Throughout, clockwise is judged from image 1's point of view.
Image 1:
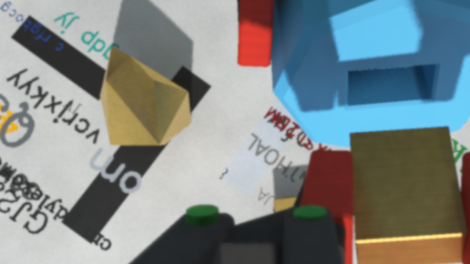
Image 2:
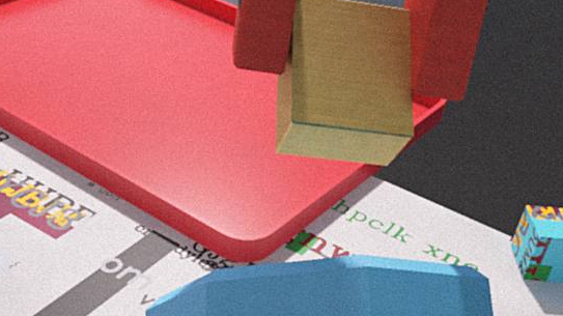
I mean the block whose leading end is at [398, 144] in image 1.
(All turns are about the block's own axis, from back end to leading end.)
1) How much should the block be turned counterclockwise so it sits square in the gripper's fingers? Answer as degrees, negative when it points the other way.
-4

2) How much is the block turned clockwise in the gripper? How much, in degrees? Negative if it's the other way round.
-4
